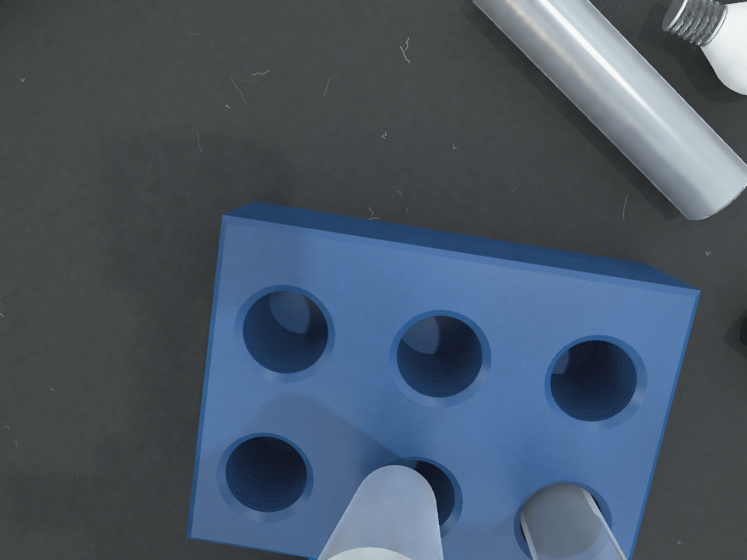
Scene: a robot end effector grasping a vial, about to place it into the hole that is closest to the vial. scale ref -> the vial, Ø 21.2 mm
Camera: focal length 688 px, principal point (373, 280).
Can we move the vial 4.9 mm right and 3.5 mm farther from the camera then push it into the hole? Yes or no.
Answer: No. Swing the vial's back end 20° farther from the camera, pivoting on its tip. Then make that move, and push it straight in.

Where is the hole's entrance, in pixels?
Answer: (413, 501)

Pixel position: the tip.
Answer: (395, 506)

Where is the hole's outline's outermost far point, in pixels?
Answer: (414, 539)

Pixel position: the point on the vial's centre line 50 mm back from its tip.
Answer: (385, 555)

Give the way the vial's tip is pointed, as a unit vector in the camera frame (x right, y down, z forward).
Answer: [0.07, 0.14, 0.99]

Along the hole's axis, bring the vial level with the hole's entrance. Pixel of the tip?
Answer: (395, 490)
